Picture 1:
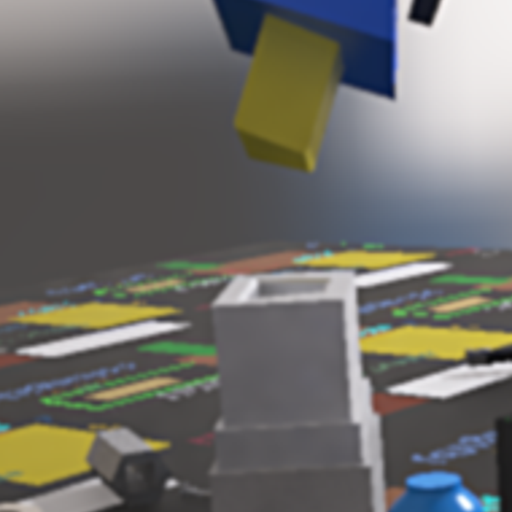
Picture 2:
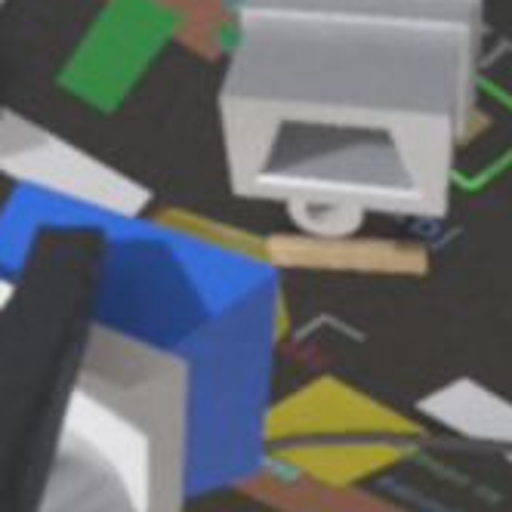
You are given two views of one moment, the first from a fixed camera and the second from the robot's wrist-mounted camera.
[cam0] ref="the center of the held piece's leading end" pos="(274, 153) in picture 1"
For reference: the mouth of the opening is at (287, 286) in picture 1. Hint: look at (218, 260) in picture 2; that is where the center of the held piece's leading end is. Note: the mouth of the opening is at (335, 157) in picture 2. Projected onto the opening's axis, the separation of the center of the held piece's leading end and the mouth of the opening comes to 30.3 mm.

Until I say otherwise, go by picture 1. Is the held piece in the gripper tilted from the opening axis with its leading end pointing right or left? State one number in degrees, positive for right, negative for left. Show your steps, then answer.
Leading end at (274, 153)
30 mm back along its center line: (309, 36)
If it were straight, that would be at (264, 26)
The difference has a component of 44.7 px right
At about 4.1 px/mm, that's 44.7 / 4.1 = 10.9 mm
Its tail end leans asin(10.9 / 30) = 21° that way, so its leading end points left
So: -21
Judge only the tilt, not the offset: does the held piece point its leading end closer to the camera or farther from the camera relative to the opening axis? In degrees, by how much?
14° closer
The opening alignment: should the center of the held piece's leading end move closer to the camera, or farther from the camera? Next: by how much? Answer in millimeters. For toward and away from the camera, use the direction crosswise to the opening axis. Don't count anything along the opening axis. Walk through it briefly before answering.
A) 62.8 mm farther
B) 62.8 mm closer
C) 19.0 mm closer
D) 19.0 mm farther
Picture 1: leading end at (274, 153), opening at (287, 286)
Picture 2: leading end at (218, 260), opening at (335, 157)
Let g be the gap along the axis, d the offset away from picture 1's camera, and s the offset to the right in picture 1
s ≈ -0.4 mm
In picture 1 it looks 32.5 mm out along the axis: 0.99 g + 0.13 d = 32.5
In picture 2 it looks -18.1 mm across the axis (right is positive): -0.96 d - 0.29 s = -18.1
Solving: g = 30.3 mm, d = 19.0 mm
So: C
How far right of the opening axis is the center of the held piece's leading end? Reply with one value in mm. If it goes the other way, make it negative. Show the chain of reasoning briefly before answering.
Leading end at (274, 153), opening at (287, 286)
Gap along the axis ≈ 30.3 mm
Pushed straight in, it lands at (284, 276)
Its miss has a component of 1.6 px left
Scale that way ≈ 4.05 px/mm
Offset = 1.6 / 4.05 = 0.4 mm
So: -0.4
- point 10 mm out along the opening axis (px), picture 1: (283, 245)
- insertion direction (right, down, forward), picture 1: [0.05, 0.95, 0.30]
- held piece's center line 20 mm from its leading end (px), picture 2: (163, 306)
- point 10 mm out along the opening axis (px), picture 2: (327, 191)
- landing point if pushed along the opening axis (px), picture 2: (252, 156)
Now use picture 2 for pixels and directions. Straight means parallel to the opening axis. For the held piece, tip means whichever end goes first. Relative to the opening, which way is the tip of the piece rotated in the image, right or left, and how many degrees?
Right, 20 degrees
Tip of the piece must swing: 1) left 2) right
1
